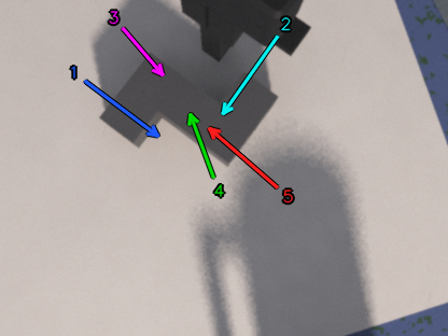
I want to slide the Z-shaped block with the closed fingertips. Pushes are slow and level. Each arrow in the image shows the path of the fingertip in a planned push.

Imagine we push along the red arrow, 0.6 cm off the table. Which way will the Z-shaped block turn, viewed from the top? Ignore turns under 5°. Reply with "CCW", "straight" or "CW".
straight
